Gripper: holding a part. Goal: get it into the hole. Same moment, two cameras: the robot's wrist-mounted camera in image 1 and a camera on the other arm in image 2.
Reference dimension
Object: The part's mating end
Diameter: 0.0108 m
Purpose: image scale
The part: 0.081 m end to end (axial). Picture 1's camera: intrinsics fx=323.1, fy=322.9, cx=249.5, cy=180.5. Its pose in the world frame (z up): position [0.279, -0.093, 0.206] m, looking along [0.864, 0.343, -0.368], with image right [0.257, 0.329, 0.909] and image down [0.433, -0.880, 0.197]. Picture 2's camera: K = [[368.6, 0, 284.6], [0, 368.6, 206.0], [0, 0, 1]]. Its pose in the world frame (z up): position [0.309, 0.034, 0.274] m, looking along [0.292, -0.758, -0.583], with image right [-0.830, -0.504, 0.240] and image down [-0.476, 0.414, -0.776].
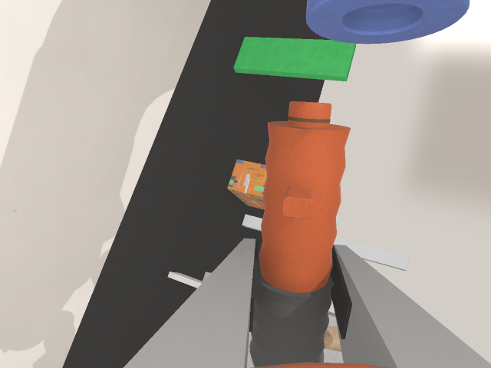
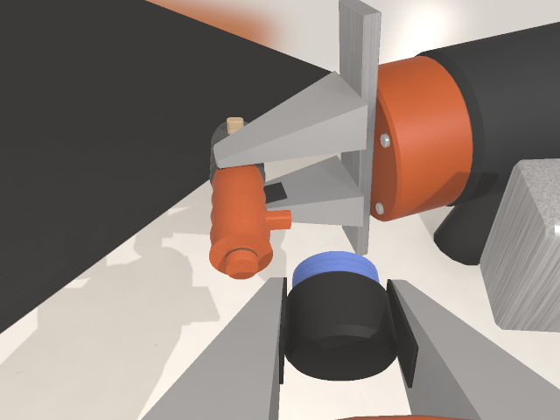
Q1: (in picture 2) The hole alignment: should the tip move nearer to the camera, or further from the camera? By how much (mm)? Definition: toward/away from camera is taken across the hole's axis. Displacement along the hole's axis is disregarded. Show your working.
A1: Picture 2: tip at (242,269), hole at (334,277)
Picture 1: tip at (310,102), hole at (380,21)
Let g be the gap along the axis, d the offset away from picture 2's camera, and s the offset to the right in picture 2
s ≈ -28.2 mm
In picture 2 it looks 4.1 mm out along the axis: 0.81 g - 0.58 d - 0.1 s = 4.1
In picture 1 it looks -15.0 mm across the axis (right is positive): -0.99 d + 0.17 s = -15.0
Solving: g = 9.0 mm, d = 10.3 mm
Answer: nearer, 10.3 mm
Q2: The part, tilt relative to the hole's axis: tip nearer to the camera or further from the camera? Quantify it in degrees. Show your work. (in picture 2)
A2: Tip at (242,269)
50 mm back along its center line: (237,177)
If it were straight, that would be at (256,174)
The difference has a component of 2.4 px further from the camera
At about 1.86 px/mm, that's 2.4 / 1.86 = 1.3 mm
Its back end leans asin(1.3 / 50) = 1° that way, so its tip points nearer to the camera
Answer: nearer, 1 degree
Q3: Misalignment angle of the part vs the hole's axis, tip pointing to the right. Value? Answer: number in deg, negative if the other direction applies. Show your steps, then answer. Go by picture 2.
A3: Tip at (242,269)
50 mm back along its center line: (237,177)
If it were straight, that would be at (256,174)
The difference has a component of 18.2 px to the left
At about 2.35 px/mm, that's 18.2 / 2.35 = 7.7 mm
Its back end leans asin(7.7 / 50) = 9° that way, so its tip points to the right
Answer: 9
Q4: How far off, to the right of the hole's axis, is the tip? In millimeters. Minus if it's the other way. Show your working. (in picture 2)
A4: Tip at (242,269), hole at (334,277)
Gap along the axis ≈ 9.4 mm
Pushed straight in, it lands at (238,294)
Its miss has a component of 95.6 px to the left
Scale that way ≈ 3.38 px/mm
Offset = 95.6 / 3.38 = 28.3 mm
Answer: -28.3
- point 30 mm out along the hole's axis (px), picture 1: (363,202)
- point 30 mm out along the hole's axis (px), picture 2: (329,206)
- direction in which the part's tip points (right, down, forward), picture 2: [0.12, 0.66, -0.74]
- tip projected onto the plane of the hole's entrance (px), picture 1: (313,64)
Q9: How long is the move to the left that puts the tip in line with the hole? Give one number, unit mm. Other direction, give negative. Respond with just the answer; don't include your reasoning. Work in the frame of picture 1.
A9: -12.2
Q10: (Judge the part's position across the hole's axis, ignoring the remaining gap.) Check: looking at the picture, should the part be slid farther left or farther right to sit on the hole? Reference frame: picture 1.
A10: Farther right
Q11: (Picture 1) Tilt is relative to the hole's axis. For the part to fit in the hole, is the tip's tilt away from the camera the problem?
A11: No
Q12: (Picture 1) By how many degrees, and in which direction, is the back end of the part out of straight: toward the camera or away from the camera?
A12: 9°, away from the camera
